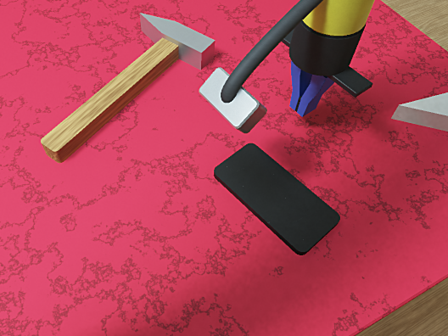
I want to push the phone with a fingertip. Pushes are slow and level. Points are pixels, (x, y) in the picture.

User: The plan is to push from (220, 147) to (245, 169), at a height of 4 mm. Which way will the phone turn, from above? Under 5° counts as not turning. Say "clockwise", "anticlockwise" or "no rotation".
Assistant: no rotation
